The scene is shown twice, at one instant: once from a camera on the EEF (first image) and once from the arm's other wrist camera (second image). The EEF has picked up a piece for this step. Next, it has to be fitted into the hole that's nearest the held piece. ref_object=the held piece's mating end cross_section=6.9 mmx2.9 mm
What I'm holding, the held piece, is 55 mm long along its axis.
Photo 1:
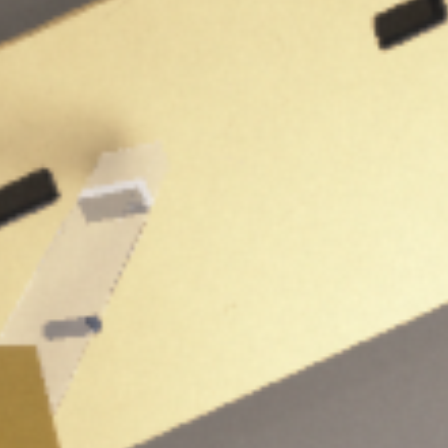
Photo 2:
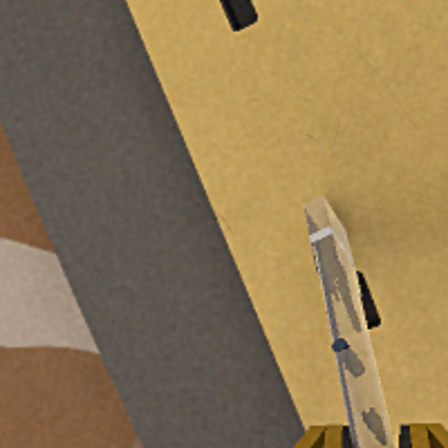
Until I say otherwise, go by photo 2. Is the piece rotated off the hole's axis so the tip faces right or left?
Left

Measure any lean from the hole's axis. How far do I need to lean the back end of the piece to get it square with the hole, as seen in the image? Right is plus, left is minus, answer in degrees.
-21.5°

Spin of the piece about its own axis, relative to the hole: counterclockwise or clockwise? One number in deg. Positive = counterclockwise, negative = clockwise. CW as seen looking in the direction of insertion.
1.7

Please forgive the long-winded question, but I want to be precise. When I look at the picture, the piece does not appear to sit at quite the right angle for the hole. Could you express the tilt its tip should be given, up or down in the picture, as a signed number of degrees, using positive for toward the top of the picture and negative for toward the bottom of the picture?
-29.4°

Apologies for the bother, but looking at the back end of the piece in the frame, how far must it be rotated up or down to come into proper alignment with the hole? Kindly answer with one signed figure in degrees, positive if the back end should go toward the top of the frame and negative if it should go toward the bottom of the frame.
+29.4°

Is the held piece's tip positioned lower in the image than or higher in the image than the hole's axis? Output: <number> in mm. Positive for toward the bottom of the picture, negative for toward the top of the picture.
-11.7
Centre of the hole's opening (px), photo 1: (20, 198)
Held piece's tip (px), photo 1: (136, 159)
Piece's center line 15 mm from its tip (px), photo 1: (90, 247)
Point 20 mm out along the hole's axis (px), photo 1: (58, 252)
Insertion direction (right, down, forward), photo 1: [-0.16, -0.37, 0.92]
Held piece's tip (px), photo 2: (324, 217)
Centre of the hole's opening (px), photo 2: (358, 302)
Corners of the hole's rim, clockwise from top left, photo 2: (337, 280), (360, 272), (379, 323), (357, 330)
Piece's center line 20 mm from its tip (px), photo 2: (348, 323)
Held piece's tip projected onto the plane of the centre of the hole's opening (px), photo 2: (329, 215)
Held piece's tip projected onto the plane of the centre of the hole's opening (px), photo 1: (131, 154)
